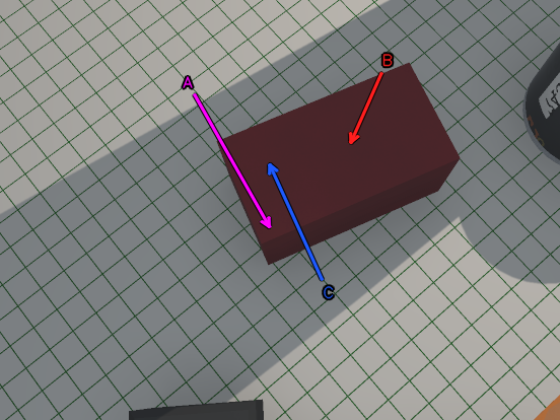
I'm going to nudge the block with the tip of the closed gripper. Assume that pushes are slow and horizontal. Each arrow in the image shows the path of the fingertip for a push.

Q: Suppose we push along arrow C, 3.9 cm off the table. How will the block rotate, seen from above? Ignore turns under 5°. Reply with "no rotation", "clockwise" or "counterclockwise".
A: clockwise
